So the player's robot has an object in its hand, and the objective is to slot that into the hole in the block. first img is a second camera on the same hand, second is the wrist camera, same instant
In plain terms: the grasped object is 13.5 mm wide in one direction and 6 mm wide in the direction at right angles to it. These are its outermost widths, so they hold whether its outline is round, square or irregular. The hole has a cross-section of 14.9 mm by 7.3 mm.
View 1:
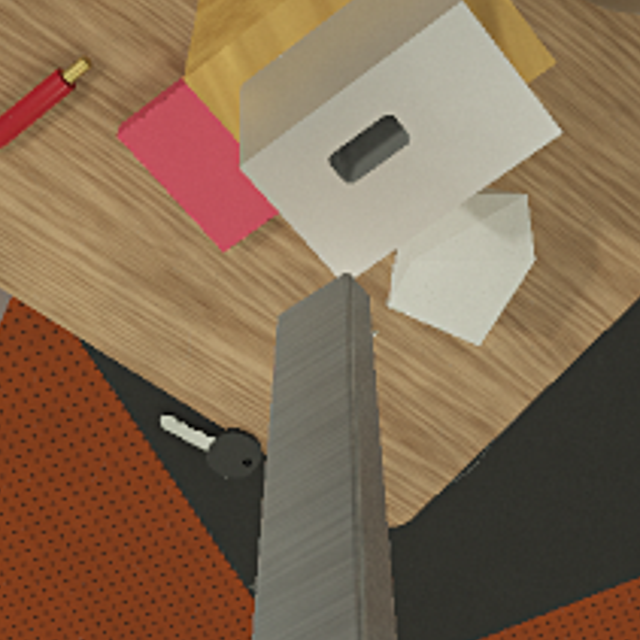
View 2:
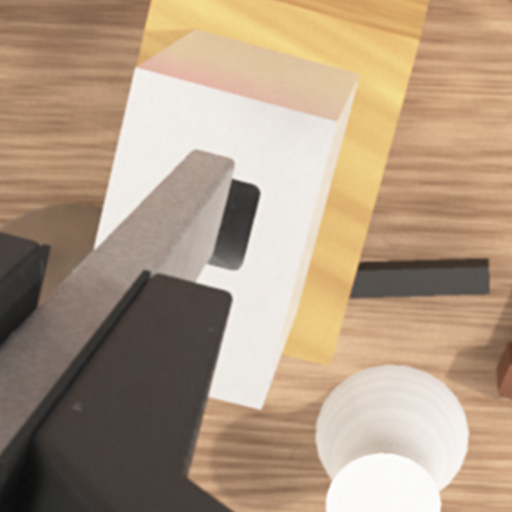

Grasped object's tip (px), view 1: (323, 308)
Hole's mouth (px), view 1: (369, 149)
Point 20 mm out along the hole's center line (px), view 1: (384, 200)
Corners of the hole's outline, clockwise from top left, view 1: (324, 159), (390, 111), (414, 140), (348, 187)
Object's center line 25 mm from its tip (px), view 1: (322, 429)
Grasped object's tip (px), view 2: (200, 203)
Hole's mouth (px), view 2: (229, 224)
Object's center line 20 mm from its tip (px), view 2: (172, 242)
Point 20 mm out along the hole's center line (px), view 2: (203, 265)
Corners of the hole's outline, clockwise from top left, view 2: (217, 174), (263, 186), (240, 273), (195, 261)
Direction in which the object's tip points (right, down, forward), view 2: [-0.07, -0.14, 0.99]
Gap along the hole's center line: 36.7 mm
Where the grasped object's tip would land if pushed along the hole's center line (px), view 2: (249, 139)
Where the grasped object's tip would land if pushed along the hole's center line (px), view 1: (307, 195)
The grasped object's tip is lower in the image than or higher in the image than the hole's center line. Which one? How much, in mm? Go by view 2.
13.8 mm higher
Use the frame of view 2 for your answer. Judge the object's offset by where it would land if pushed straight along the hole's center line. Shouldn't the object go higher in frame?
No
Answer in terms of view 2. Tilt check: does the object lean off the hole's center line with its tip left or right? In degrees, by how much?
3° left
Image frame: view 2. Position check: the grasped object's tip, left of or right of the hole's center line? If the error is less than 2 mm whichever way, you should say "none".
Right
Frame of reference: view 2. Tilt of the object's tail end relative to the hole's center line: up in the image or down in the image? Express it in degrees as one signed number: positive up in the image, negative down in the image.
4
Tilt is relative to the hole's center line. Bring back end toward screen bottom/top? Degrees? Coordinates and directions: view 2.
Toward screen bottom, 4°
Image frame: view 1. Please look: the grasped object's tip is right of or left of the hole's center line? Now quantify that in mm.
12.8 mm left
